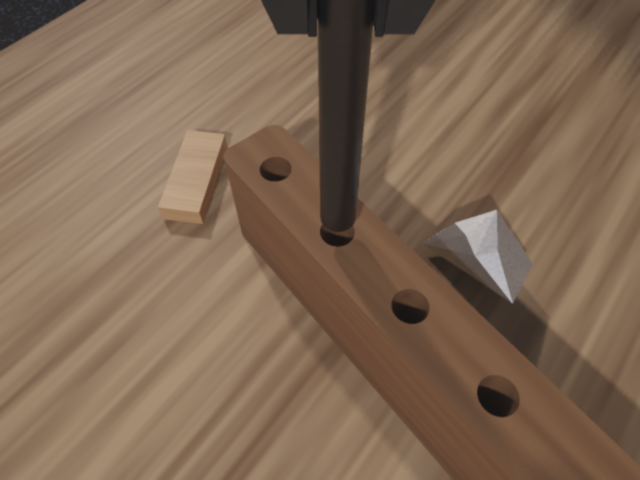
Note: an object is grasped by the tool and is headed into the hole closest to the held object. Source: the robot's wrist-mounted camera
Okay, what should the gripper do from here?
It's lined up and straight, so guide it straight in.
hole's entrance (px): [337, 231]
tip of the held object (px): [338, 216]
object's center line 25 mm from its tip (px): [340, 150]
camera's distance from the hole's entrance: 13.7 cm
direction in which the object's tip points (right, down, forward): [0.01, 0.53, 0.85]
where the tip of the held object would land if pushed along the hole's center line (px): [337, 232]
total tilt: 1°
